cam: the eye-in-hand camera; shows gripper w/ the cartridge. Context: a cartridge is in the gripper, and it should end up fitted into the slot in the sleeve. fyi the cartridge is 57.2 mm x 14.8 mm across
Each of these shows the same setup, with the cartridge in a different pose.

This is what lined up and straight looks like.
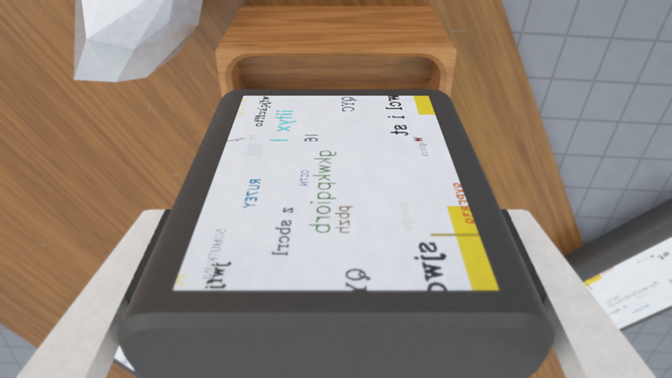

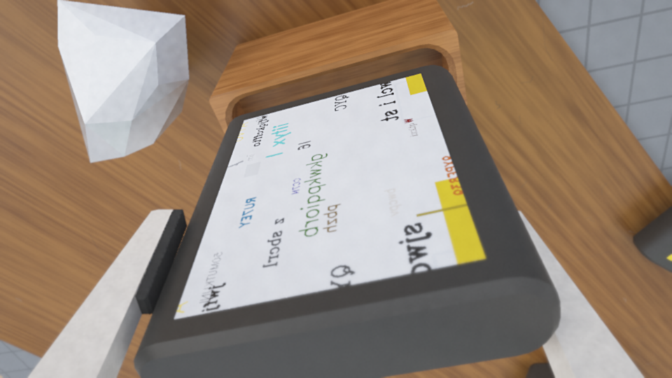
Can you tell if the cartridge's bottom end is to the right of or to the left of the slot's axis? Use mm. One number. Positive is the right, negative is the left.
0.1
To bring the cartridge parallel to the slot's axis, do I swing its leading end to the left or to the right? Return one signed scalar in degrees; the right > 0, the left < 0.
0
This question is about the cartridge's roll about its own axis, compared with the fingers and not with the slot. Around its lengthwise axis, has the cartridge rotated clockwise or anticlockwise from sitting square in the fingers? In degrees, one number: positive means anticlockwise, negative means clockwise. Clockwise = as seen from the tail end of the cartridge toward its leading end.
16
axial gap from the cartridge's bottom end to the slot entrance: 6.9 mm
